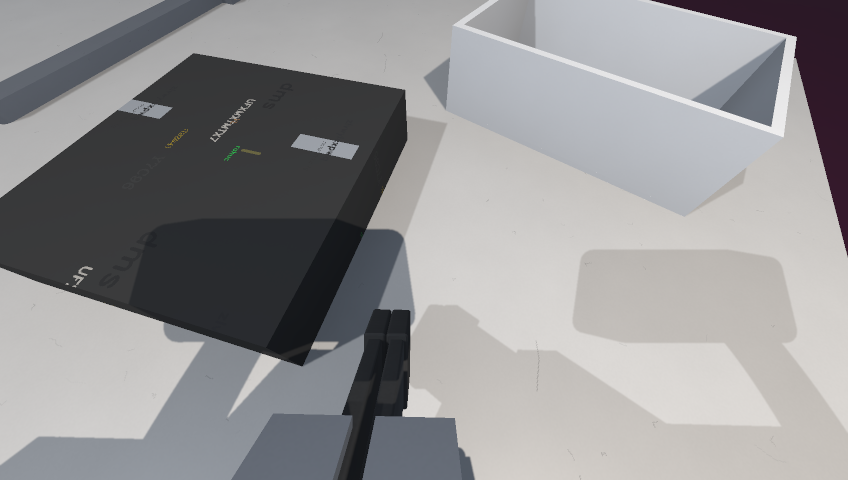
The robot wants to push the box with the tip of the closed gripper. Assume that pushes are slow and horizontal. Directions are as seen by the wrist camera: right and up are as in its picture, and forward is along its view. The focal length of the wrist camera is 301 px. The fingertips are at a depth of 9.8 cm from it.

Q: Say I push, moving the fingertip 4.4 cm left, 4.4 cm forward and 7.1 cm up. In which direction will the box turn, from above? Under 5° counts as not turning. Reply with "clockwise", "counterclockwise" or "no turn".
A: counterclockwise

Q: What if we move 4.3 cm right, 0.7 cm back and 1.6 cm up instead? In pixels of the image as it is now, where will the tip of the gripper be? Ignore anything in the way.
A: (533, 298)

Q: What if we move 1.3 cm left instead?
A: (350, 342)
